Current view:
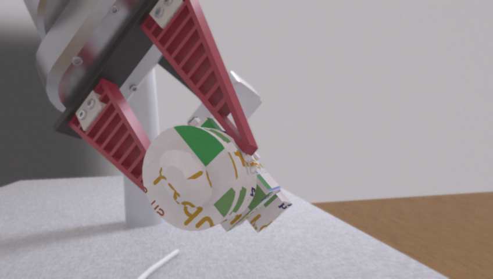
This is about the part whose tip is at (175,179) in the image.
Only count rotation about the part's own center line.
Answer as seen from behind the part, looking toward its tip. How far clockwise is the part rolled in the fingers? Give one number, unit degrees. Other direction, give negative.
-5
